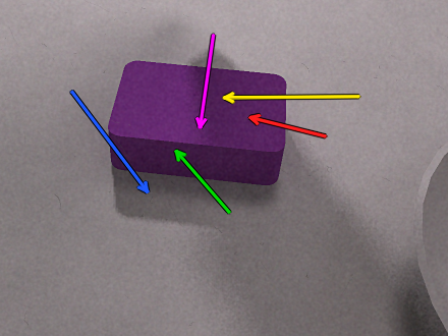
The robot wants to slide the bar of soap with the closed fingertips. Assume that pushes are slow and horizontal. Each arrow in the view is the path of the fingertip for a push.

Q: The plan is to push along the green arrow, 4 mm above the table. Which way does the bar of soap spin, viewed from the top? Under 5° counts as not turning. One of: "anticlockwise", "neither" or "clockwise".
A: clockwise
